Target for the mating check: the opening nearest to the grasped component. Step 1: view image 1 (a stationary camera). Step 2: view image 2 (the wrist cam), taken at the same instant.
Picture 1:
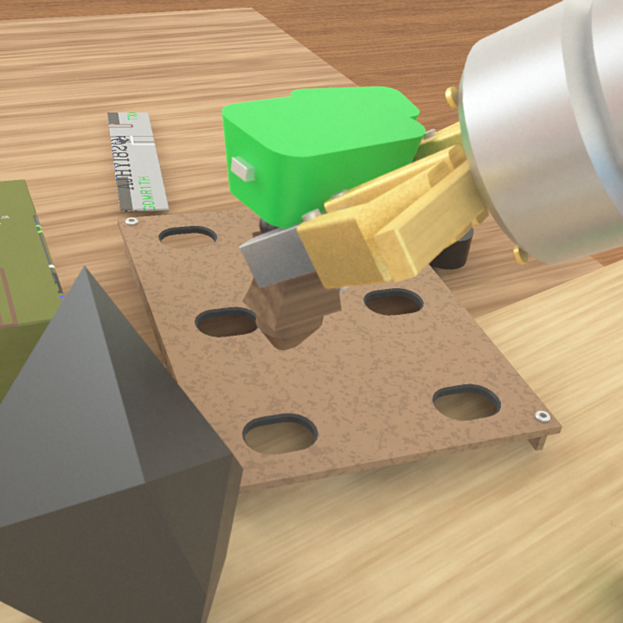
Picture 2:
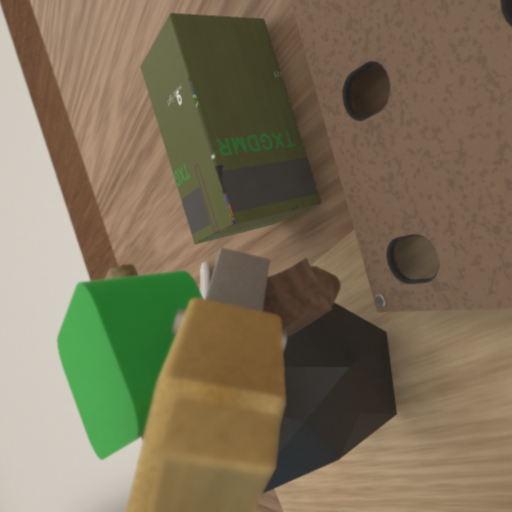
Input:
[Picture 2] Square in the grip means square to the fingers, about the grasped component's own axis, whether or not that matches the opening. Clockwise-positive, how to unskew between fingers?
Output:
-22°

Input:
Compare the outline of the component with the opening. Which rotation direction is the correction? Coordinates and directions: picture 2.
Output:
Clockwise

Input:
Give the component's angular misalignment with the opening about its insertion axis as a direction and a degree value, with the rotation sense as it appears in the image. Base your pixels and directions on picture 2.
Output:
anticlockwise 18 deg

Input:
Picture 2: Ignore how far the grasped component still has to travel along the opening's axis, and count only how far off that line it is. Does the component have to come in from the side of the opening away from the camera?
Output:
Yes

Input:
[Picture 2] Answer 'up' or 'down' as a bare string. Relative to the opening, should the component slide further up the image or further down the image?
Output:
down

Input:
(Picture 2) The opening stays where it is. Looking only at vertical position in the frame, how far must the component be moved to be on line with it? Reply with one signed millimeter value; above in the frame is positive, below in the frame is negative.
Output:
-1.7 mm

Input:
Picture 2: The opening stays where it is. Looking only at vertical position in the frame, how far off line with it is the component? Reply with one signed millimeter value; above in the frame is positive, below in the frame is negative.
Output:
+1.7 mm

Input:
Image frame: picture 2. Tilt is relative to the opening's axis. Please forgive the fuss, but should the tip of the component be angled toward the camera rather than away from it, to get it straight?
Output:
Yes
